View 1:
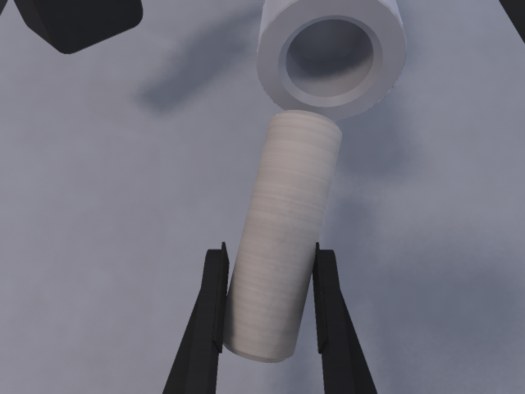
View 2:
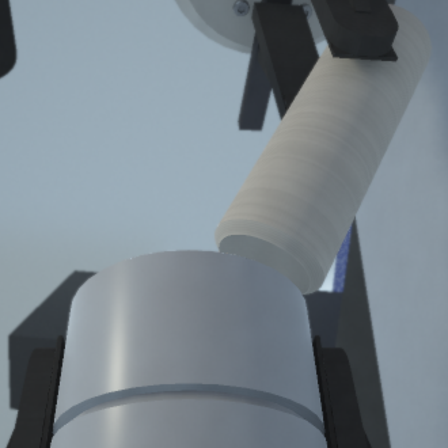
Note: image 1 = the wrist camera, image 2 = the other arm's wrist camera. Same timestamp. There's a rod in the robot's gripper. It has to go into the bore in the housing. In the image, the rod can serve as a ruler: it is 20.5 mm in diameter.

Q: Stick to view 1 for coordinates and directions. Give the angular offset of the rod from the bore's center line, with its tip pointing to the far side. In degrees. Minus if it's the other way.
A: -26

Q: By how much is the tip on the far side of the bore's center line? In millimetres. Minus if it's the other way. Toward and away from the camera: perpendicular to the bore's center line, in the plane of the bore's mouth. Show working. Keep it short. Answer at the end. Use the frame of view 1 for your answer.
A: View 1: tip at [307, 122], bore at [329, 66]
View 2: tip at [262, 266], bore at [188, 319]
Let g be the gap along the axis, d the offset away from view 1's camera, and s the offset to the right in view 1
s ≈ -6.4 mm
In view 1 it looks 13.9 mm out along the axis: 0.57 g + 0.82 d + 0.05 s = 13.9
In view 2 it looks 9.0 mm out along the axis: 0.86 g - 0.12 d - 0.5 s = 9.0
Solving: g = 8.4 mm, d = 11.5 mm
Answer: 11.5
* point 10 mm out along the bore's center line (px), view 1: [330, 91]
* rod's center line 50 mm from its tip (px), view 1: [265, 301]
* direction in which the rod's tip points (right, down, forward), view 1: [0.23, -0.97, 0.11]
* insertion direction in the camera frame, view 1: [0.06, -0.82, 0.57]
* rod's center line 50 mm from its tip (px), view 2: [364, 78]
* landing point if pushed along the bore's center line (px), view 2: [267, 308]
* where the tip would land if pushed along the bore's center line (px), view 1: [307, 102]

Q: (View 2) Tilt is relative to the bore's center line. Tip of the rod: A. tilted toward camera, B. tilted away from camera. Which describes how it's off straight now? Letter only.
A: B
